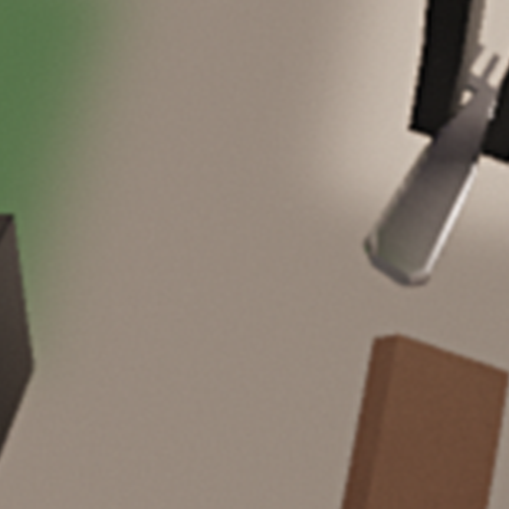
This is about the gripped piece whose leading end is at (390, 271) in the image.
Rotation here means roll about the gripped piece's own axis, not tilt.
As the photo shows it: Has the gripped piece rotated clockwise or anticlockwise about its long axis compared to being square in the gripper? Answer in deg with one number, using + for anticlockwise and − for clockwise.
-17
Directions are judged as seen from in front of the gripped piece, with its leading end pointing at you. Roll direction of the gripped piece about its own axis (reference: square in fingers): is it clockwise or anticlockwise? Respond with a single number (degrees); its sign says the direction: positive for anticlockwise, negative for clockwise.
-17
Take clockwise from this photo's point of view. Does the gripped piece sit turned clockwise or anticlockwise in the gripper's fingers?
clockwise
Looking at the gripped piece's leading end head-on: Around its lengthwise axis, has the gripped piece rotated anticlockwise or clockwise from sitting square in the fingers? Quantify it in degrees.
17 degrees clockwise
